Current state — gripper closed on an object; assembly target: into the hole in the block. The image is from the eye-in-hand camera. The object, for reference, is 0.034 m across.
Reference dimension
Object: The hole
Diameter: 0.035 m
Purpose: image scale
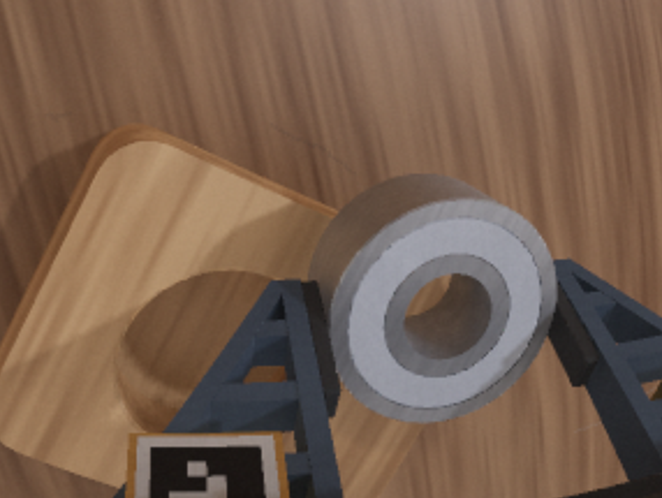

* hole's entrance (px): [222, 368]
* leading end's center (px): [413, 278]
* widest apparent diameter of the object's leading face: 216 px
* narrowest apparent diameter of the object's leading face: 186 px
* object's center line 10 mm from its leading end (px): [433, 300]
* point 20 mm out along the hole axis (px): [250, 427]
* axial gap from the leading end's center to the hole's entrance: 10.4 mm
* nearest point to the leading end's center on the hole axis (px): [235, 397]
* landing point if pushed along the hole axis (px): [386, 259]
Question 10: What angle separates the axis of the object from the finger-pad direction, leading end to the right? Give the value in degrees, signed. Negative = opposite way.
0
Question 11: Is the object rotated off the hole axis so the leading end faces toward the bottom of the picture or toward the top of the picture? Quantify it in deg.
0 degrees
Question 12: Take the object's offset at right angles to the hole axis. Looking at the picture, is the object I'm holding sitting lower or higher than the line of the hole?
higher
